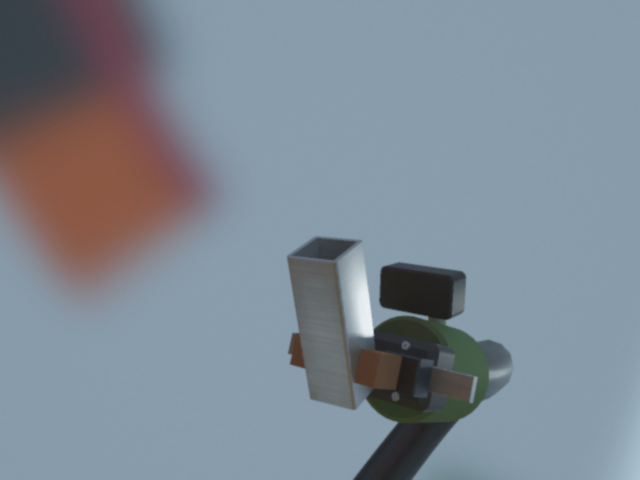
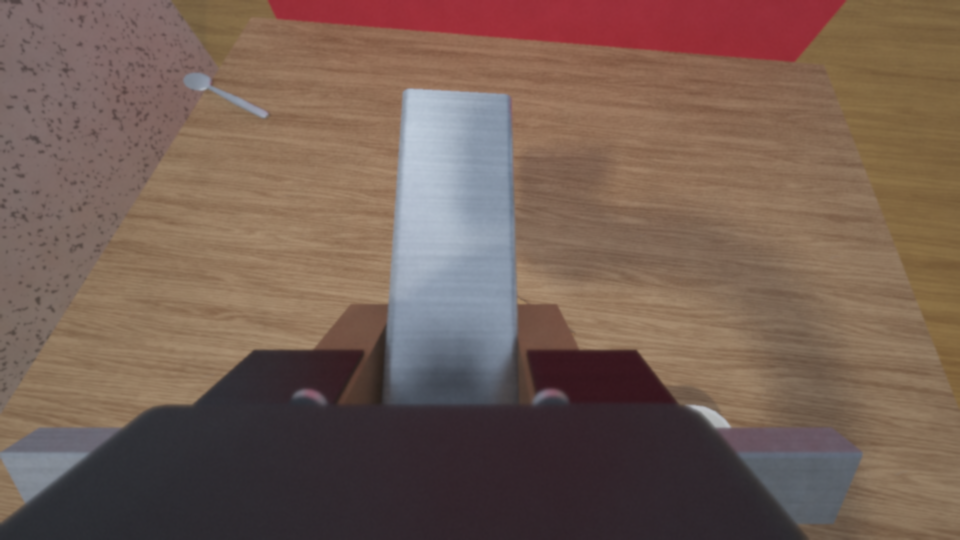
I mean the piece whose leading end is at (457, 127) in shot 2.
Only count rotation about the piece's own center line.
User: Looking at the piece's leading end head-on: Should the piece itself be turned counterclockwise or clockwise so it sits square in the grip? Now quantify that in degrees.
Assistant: clockwise, 4.2°
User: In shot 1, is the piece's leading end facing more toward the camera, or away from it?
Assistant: toward
